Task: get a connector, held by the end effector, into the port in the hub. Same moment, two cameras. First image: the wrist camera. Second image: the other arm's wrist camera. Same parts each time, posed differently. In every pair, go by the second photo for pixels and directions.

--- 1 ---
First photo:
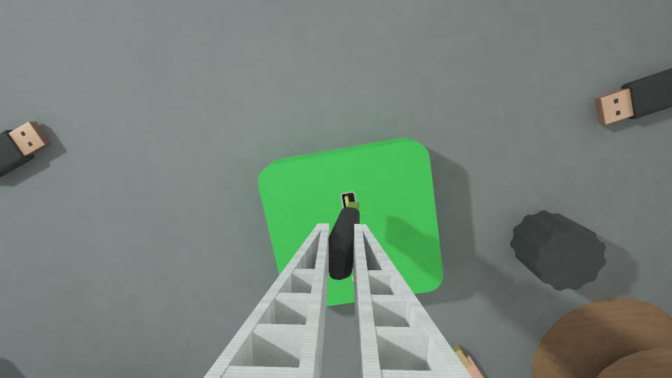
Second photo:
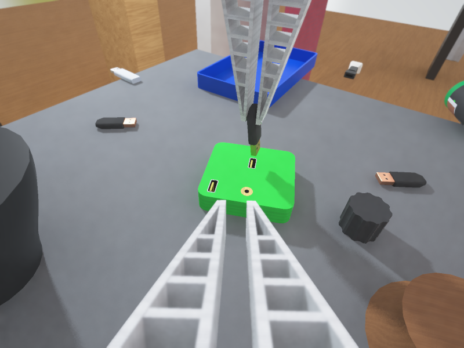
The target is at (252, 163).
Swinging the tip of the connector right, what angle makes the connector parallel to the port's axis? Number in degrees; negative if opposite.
-7.9

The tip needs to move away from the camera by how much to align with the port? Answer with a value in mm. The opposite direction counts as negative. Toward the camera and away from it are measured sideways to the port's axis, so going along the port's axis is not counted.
0
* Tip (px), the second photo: (255, 151)
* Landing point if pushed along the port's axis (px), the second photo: (254, 163)

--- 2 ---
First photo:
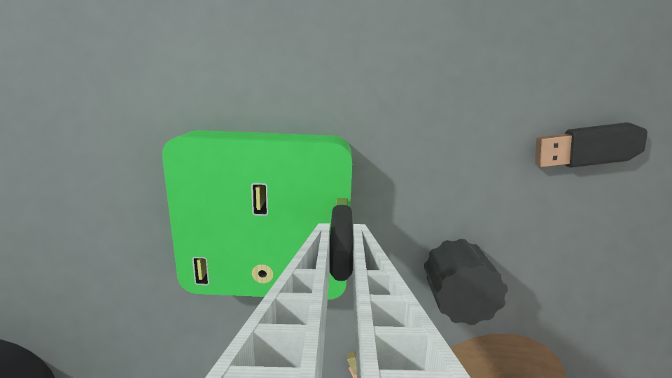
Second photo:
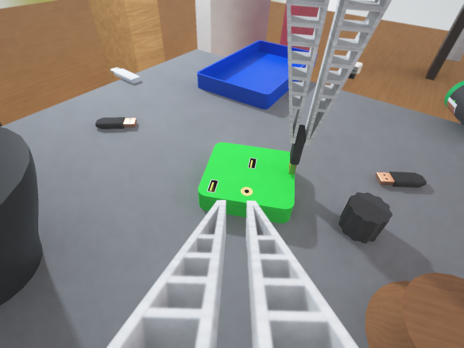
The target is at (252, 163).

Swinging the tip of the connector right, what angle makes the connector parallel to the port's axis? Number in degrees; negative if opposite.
0.0

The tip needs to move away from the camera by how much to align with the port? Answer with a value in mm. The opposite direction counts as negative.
2
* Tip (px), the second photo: (291, 170)
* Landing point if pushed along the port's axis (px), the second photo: (291, 171)

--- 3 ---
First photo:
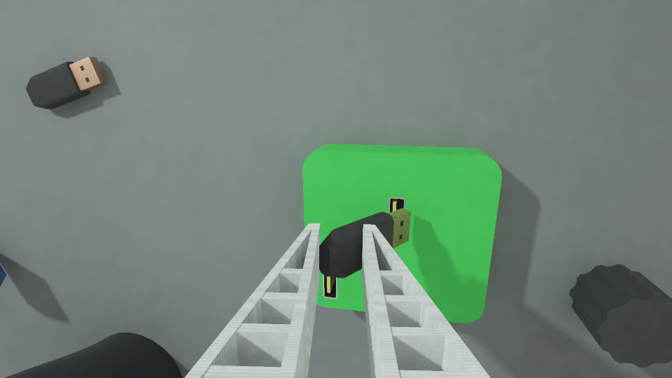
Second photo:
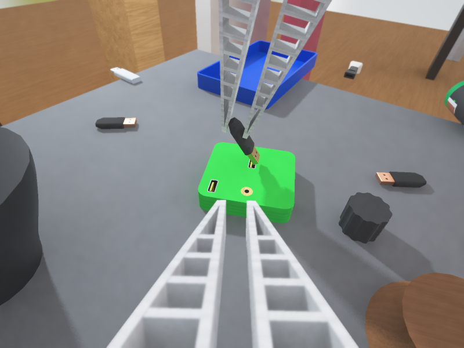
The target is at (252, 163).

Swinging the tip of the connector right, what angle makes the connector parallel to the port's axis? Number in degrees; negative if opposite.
-34.2

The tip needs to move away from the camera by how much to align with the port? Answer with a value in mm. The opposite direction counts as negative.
2
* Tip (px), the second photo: (256, 160)
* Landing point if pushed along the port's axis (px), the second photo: (256, 165)
